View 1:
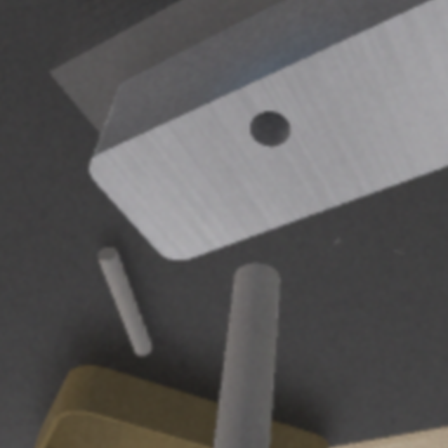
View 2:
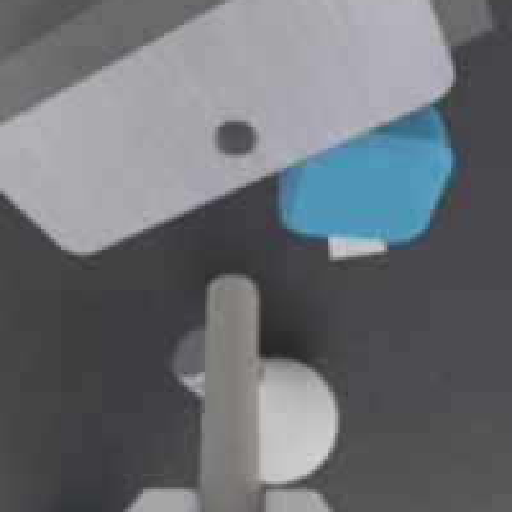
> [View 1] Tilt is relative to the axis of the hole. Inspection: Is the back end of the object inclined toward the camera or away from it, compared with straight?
The back end is inclined 1.7° away from the camera.

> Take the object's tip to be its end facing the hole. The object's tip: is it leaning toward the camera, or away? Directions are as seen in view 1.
toward

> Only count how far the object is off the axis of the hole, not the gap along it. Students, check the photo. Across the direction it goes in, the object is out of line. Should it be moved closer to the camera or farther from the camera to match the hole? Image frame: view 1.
Closer
